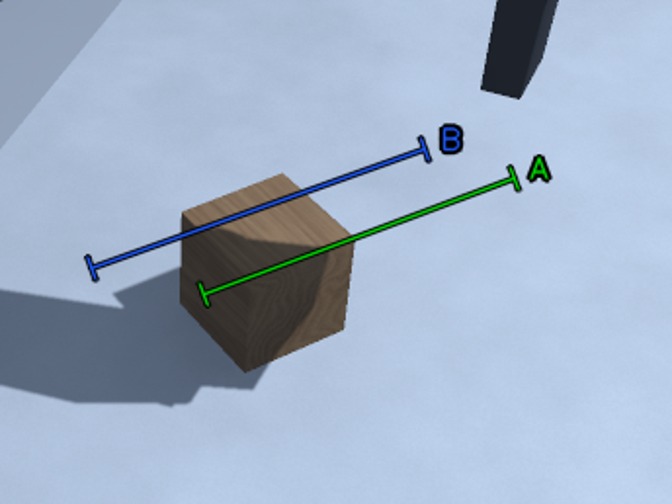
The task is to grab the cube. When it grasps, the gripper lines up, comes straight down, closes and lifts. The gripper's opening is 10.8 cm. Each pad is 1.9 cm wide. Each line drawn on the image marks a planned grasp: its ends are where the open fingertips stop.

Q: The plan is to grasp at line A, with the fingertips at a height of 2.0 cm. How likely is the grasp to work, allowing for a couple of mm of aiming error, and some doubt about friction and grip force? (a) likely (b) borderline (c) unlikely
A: a
